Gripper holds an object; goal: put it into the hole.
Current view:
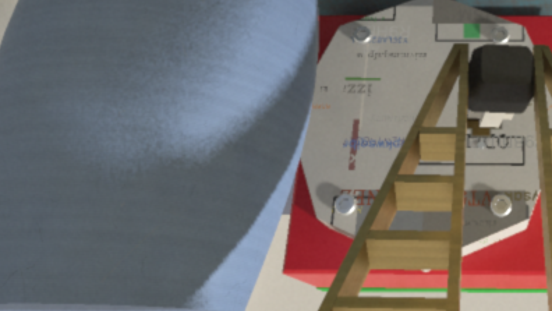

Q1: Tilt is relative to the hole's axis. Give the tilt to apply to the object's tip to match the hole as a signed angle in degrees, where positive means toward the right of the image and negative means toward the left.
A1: +7°

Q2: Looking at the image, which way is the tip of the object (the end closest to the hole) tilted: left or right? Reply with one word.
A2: left

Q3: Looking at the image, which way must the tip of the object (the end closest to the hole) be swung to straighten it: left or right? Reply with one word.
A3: right

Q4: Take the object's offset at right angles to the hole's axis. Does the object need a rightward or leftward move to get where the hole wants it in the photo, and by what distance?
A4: Leftward, 2.4 mm

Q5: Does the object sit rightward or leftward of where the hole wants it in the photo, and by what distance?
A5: Rightward, 2.4 mm

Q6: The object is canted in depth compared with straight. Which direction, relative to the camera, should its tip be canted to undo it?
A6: Toward the camera

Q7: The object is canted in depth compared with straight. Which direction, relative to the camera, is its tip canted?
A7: Away from the camera

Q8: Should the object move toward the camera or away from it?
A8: away
